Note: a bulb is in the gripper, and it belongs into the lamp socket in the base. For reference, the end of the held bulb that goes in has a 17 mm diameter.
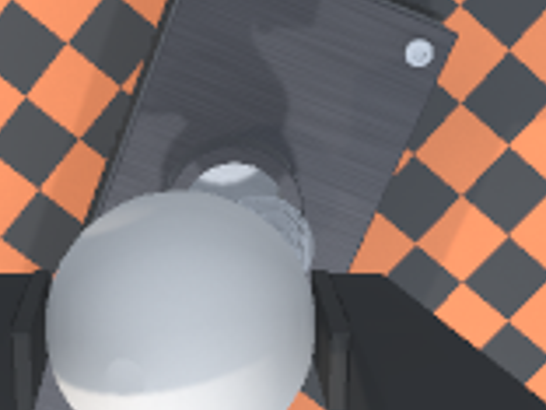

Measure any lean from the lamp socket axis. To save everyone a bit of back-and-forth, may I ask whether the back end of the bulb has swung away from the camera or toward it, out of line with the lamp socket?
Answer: Toward

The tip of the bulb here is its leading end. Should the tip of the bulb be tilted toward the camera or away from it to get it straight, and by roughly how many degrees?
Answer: Toward the camera, 5°

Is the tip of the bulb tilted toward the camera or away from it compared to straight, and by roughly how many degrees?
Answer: Away from the camera, 5°

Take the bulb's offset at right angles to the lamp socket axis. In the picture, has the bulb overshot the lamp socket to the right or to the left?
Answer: It has overshot to the right.

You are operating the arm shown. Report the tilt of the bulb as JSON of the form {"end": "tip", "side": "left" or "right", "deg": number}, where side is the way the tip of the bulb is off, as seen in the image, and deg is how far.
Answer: {"end": "tip", "side": "right", "deg": 21}
